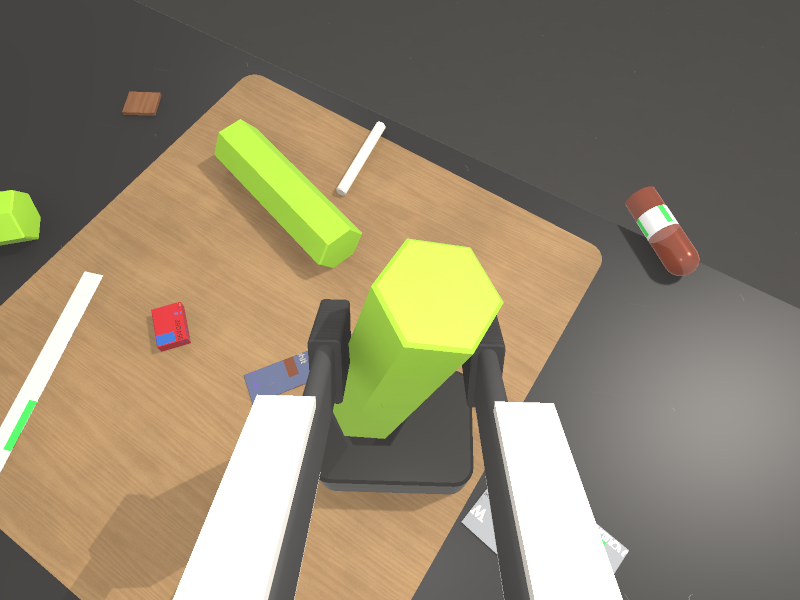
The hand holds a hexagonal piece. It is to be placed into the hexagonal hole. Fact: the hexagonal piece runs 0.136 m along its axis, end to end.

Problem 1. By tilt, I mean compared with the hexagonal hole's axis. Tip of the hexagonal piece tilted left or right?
Left
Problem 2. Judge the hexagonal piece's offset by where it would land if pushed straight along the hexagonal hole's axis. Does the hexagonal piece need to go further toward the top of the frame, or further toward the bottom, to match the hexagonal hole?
Further toward the top
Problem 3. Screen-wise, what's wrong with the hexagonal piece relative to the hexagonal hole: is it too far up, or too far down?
It's too far down on the screen.
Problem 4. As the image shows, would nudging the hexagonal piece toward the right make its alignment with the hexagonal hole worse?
No
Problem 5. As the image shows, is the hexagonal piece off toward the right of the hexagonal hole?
No
